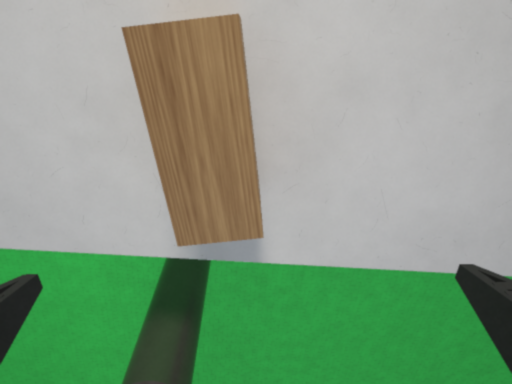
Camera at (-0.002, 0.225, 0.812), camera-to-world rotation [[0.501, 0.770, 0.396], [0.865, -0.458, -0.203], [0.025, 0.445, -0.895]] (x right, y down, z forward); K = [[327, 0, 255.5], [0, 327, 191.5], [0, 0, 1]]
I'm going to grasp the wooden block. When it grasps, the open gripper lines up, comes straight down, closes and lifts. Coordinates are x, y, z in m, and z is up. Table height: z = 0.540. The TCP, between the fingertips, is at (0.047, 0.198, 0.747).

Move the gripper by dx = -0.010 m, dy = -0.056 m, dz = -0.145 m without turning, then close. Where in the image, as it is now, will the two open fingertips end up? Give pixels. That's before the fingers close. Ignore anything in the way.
(89, 156) and (247, 153)

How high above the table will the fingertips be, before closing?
0.062 m

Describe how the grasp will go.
A finger hits the wooden block on the way in.

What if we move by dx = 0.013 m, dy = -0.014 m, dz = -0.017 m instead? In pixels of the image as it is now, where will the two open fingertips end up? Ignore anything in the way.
(68, 290) and (395, 282)

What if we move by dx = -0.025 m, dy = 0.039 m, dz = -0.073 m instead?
(167, 72) and (432, 69)

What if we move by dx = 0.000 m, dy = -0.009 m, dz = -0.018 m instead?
(51, 252) and (394, 245)

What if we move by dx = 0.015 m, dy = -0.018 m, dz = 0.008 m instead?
(17, 366) and (422, 354)

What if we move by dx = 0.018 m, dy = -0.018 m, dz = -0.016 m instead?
(70, 305) and (391, 297)

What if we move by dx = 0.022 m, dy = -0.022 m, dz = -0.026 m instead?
(82, 294) and (371, 287)

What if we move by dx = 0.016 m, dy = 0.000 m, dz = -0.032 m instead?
(125, 249) and (418, 243)
